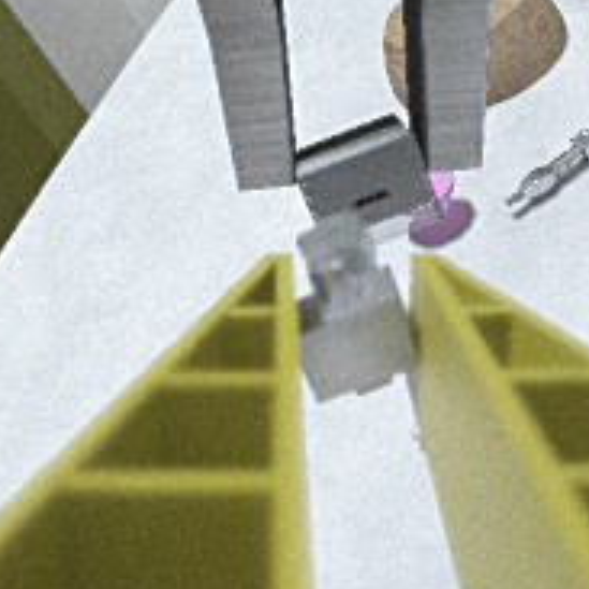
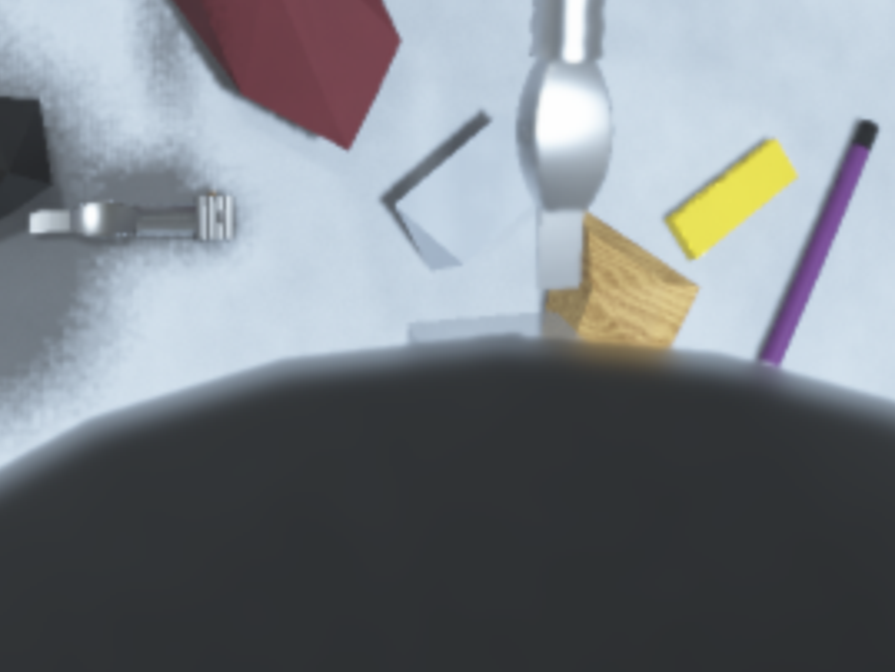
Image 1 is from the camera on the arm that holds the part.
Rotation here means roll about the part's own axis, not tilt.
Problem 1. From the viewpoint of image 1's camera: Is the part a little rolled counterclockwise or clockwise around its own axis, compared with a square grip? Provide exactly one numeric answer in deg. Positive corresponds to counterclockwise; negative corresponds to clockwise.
22
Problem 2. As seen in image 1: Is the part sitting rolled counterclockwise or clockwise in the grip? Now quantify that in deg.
22° counterclockwise
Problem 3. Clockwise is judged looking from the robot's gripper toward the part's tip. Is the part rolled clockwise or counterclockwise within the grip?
counterclockwise
